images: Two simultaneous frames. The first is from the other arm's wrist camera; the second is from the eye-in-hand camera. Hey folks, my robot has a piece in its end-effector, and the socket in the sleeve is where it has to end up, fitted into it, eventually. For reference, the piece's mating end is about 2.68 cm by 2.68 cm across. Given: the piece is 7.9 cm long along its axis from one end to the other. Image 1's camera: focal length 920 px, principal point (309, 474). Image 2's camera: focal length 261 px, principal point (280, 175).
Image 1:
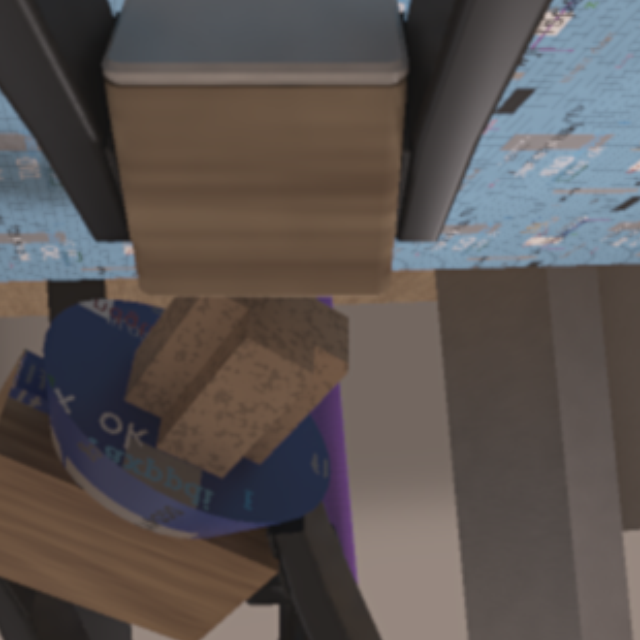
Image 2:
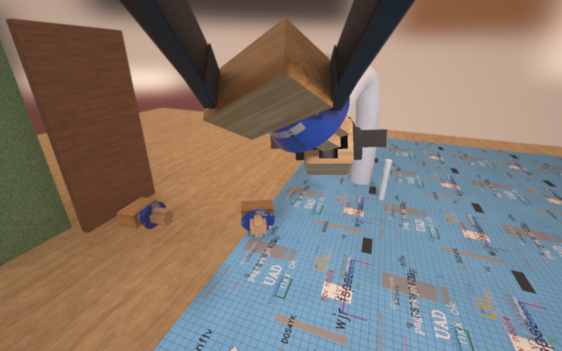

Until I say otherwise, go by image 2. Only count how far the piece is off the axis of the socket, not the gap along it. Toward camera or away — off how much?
1.1 mm away from the camera.

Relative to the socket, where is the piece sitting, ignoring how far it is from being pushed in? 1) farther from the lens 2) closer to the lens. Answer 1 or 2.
1

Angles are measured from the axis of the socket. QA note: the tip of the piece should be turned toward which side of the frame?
Left

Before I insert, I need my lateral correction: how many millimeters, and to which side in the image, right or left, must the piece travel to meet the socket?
2.1 mm, left

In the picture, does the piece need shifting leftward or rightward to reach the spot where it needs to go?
It needs shifting leftward.

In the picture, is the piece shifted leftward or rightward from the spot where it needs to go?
It's shifted rightward.
